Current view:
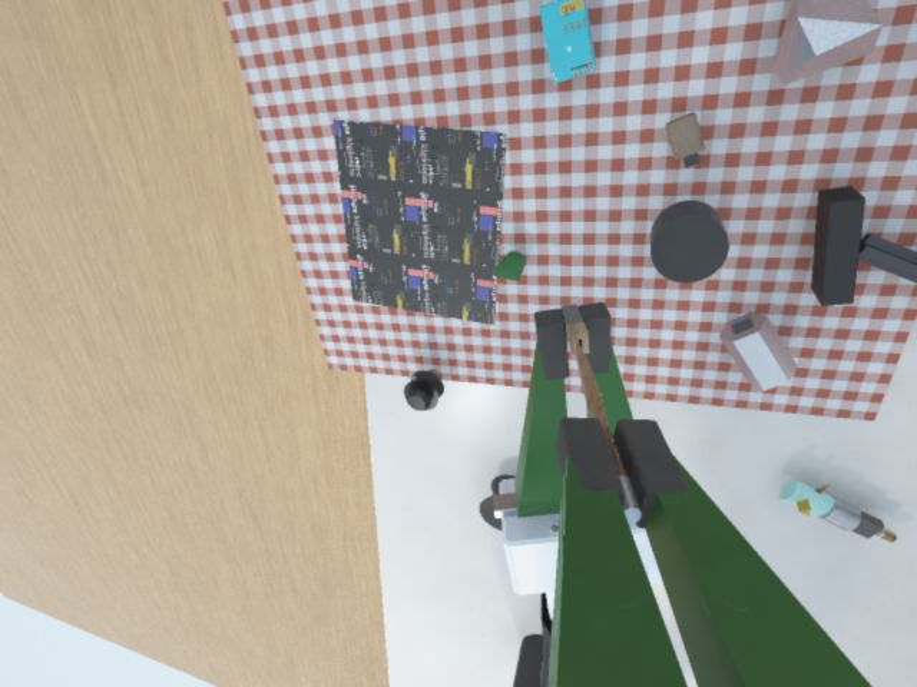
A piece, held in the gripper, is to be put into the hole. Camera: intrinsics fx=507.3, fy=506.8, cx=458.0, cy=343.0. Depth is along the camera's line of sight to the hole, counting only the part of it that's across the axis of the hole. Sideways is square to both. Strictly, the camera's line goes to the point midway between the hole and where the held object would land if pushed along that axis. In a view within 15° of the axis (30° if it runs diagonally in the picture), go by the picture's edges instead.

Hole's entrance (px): x=580, y=344
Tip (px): x=575, y=341
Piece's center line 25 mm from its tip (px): x=588, y=381
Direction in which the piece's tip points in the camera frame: [0.03, -0.53, 0.85]
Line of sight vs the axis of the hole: 33°
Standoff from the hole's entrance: 0.4 mm
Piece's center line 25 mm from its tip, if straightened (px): x=589, y=380
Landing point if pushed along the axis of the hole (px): x=575, y=341
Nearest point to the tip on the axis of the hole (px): x=580, y=344

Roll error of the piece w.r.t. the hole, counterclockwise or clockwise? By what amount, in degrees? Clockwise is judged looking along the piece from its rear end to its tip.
Hard to tell from this view: somewhere between 30° clockwise and 9° counterclockwise. A closer look or another angle would help.

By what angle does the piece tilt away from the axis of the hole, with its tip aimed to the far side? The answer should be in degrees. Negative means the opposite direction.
0

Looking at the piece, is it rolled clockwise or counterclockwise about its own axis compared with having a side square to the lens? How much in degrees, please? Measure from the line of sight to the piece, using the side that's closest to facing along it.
Can't tell exactly from this view: somewhere between 27° clockwise and 12° counterclockwise. I'd look again from closer, or from another side.

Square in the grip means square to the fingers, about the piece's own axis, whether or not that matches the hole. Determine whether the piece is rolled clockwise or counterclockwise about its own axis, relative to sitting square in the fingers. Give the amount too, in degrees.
Unclear from this view: somewhere between 33° clockwise and 6° counterclockwise. A closer look or another angle would help.

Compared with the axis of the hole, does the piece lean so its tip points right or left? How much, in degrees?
1° right

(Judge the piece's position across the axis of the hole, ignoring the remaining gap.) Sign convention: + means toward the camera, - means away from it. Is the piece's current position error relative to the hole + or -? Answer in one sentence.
The error is +.
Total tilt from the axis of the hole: 1°
